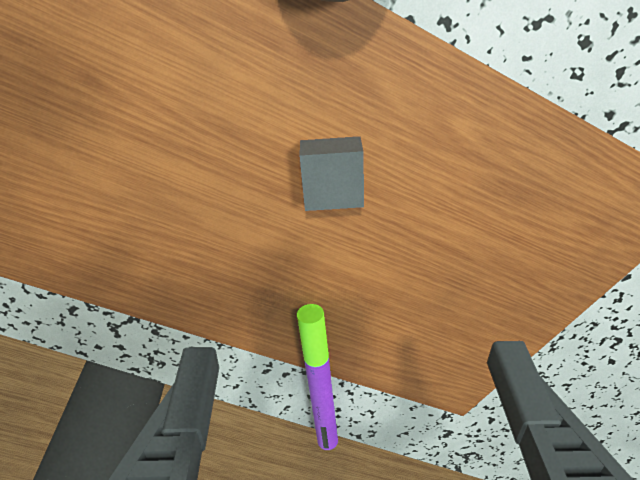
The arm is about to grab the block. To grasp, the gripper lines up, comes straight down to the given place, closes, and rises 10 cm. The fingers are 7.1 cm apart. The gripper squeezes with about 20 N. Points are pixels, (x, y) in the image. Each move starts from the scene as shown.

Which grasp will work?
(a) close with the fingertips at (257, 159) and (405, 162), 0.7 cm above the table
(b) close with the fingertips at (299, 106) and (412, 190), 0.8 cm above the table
(a)
